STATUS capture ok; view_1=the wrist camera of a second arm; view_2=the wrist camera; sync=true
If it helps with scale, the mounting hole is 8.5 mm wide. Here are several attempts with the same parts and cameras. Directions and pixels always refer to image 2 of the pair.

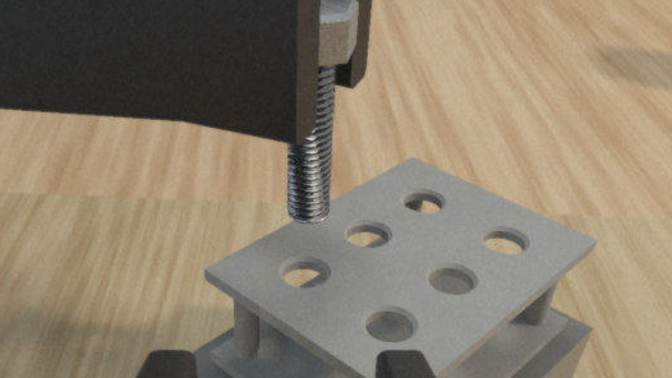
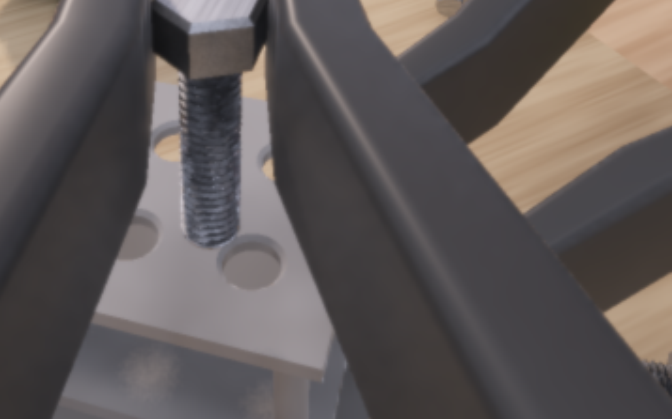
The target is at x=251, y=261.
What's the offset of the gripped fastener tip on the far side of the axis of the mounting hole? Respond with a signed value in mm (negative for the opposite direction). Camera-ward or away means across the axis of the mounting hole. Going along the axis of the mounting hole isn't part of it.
-2
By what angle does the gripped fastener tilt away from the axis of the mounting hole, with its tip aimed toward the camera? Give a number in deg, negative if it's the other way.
0

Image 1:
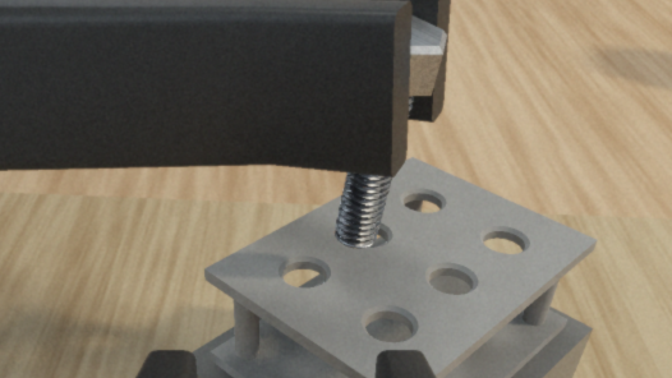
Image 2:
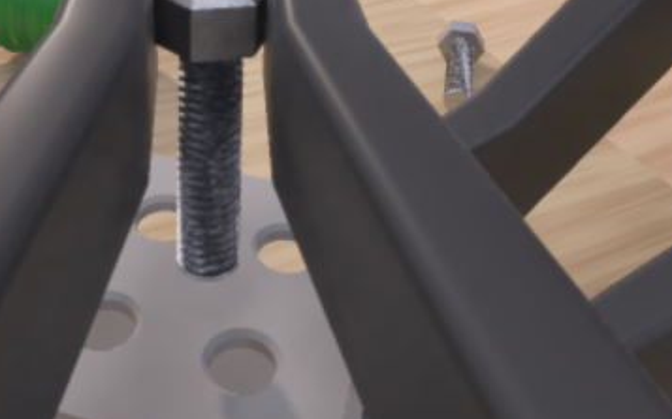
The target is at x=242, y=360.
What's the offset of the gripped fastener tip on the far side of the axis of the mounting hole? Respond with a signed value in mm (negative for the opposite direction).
+8
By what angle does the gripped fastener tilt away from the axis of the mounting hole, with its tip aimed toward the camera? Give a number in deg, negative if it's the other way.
+7
